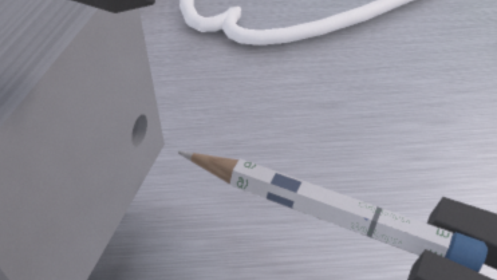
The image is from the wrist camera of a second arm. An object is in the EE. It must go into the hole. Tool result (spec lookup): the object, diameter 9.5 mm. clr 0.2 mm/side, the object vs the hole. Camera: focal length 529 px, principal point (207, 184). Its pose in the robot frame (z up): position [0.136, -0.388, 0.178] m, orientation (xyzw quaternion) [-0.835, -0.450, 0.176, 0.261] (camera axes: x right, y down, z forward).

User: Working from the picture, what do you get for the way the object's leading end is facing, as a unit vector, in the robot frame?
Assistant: [-0.86, -0.51, 0.00]
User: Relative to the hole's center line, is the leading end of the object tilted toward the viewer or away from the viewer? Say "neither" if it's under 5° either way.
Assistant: neither
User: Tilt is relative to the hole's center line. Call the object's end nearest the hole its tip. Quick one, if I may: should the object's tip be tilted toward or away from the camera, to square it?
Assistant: Toward
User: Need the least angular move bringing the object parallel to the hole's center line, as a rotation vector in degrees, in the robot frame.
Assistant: [0, 0, 5]
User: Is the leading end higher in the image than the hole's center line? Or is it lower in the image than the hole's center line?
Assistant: Lower
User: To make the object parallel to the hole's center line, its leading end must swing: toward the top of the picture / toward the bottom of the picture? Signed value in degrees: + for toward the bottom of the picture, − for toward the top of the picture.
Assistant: 4
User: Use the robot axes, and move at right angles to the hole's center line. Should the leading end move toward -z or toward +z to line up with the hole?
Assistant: +z
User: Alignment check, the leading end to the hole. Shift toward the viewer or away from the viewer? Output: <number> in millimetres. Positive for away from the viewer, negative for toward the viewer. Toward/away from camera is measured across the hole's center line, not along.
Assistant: -8.2
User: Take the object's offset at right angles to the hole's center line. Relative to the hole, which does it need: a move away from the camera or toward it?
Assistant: toward
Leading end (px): (178, 152)
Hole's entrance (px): (139, 130)
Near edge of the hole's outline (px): (132, 128)
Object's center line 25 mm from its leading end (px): (253, 179)
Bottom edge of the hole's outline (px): (135, 146)
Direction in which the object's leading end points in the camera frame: [-0.89, -0.33, 0.31]
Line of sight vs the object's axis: 68°
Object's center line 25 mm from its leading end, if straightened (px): (256, 173)
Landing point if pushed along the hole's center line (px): (147, 143)
